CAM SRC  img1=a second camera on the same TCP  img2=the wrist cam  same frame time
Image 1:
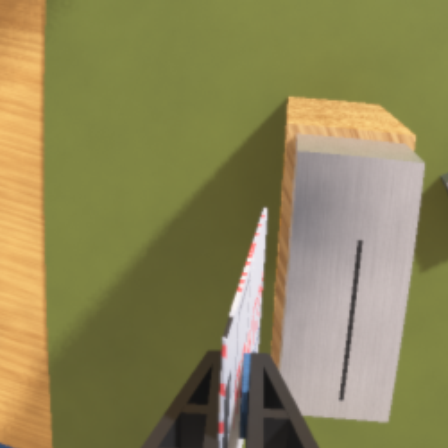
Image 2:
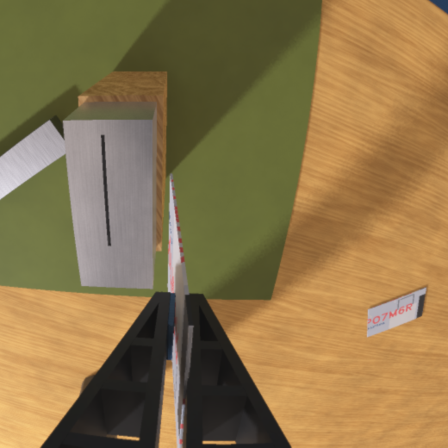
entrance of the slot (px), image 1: x=350, y=323
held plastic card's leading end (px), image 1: x=260, y=296
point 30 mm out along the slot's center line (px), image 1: x=358, y=363
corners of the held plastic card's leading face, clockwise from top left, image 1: x=263, y=212, x=267, y=212, x=256, y=374, x=253, y=373
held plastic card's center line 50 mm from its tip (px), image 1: x=240, y=377
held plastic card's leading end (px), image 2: x=169, y=234
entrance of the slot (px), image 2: x=105, y=194
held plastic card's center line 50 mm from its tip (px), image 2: x=176, y=311
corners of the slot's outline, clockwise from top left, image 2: x=100, y=136, x=104, y=136, x=111, y=244, x=107, y=244
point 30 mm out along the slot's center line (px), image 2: x=92, y=228
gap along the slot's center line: 14 mm
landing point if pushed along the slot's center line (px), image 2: x=170, y=218
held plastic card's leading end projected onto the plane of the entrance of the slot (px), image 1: x=261, y=282
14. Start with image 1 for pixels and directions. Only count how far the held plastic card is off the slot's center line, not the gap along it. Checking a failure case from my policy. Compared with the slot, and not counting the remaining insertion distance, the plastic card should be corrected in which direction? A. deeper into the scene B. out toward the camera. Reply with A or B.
A
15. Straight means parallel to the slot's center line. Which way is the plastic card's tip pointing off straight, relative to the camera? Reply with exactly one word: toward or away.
toward
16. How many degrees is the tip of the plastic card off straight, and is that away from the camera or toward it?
2°, toward the camera
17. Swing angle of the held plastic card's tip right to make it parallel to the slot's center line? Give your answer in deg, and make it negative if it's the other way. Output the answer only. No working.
-3
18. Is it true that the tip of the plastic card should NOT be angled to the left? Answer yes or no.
no
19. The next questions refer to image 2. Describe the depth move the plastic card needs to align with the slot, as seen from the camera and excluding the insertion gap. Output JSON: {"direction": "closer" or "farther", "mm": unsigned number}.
{"direction": "closer", "mm": 6}
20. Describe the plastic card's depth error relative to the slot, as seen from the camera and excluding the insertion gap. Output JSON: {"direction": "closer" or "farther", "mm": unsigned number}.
{"direction": "farther", "mm": 6}
